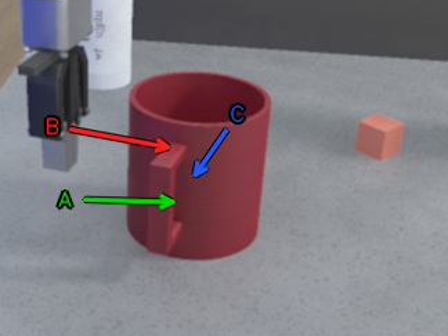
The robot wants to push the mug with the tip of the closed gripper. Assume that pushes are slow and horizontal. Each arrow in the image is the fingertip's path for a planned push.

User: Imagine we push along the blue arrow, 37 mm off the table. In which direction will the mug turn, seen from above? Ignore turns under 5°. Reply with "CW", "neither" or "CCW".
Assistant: neither
